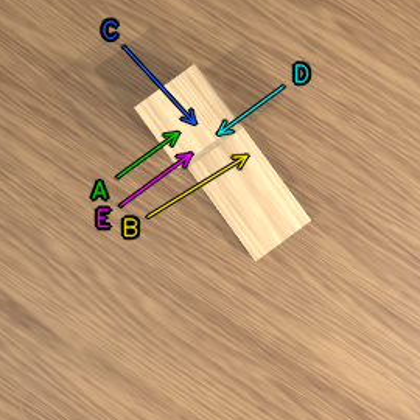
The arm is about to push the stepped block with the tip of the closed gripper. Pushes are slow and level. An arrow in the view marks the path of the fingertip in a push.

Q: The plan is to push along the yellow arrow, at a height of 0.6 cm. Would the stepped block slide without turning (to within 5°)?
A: No.
